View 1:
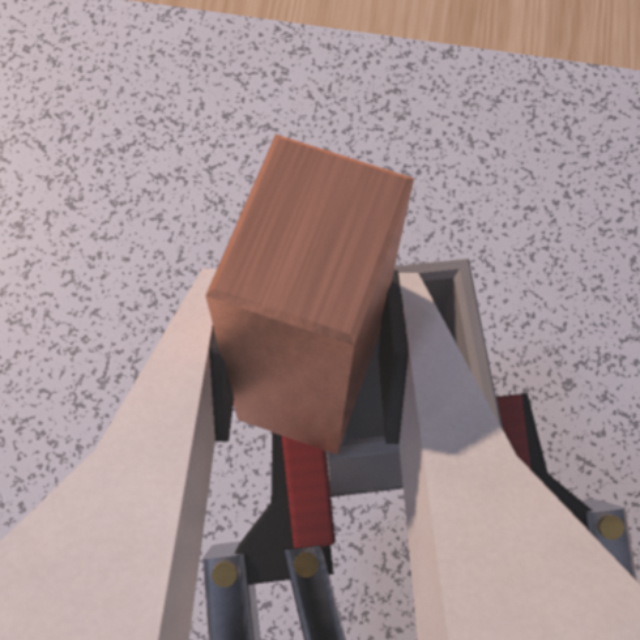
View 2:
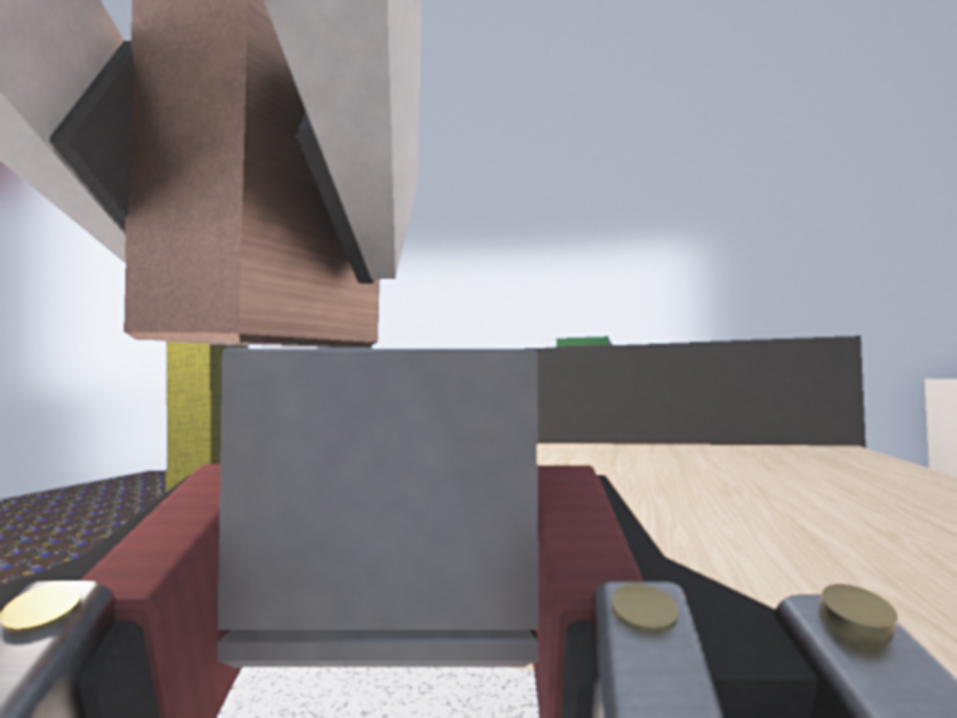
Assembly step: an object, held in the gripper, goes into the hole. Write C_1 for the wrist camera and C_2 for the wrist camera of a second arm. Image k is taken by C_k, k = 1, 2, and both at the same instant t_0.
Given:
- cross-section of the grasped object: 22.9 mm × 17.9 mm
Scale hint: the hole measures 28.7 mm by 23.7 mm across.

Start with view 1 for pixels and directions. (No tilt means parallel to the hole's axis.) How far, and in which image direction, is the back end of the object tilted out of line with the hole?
2.0° to the right
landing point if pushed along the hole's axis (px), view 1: (310, 380)
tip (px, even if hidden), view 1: (309, 378)
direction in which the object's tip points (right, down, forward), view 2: [-0.03, 1.00, 0.00]
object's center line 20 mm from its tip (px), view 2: (266, 180)
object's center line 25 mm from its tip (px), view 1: (311, 325)
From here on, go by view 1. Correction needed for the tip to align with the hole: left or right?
right
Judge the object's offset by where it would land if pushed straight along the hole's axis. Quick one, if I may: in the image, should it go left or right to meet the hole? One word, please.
right
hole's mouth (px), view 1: (402, 353)
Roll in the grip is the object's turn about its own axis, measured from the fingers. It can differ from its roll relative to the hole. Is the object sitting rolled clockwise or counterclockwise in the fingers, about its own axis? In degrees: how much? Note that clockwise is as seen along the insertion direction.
18.7° clockwise
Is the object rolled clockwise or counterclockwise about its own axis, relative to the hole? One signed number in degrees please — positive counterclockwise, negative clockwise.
-25.8
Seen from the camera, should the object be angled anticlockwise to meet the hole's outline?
Yes
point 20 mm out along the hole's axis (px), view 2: (404, 199)
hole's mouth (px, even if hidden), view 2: (403, 355)
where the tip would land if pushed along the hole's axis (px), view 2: (262, 354)
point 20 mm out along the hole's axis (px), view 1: (411, 306)
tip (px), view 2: (262, 344)
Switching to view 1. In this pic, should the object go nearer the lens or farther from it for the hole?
Farther
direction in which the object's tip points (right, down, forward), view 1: [-0.04, 0.34, 0.94]
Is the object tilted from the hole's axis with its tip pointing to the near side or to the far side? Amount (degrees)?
1.8° to the far side
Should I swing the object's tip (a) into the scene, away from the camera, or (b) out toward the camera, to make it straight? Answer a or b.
b
